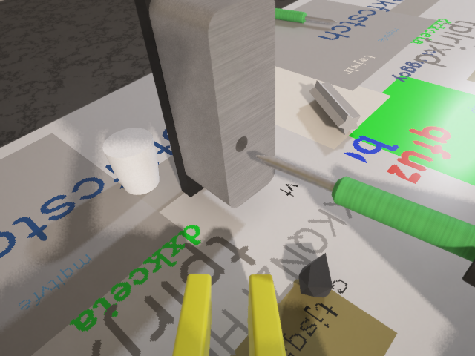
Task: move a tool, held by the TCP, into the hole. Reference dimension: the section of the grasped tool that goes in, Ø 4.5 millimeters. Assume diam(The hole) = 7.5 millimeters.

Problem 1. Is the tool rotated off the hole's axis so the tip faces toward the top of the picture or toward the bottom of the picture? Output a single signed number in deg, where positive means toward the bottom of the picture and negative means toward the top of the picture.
7
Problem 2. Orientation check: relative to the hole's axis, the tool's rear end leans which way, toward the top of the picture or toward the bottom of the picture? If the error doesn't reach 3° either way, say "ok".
Up
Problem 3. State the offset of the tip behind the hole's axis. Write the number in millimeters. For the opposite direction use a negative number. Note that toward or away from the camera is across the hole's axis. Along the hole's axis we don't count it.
-1.1
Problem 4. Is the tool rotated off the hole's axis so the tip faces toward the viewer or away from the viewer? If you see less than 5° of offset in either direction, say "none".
Toward
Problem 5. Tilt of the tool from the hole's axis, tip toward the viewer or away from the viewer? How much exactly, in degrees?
Toward, 6°
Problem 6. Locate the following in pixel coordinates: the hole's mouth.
(241, 144)
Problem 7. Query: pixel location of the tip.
(256, 155)
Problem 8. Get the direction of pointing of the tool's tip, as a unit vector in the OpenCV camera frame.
[-0.81, -0.37, 0.46]
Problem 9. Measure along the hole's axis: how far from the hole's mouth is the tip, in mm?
10.5 mm
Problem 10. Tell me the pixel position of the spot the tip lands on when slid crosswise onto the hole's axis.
(259, 154)
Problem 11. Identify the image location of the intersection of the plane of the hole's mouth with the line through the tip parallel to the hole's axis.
(239, 145)
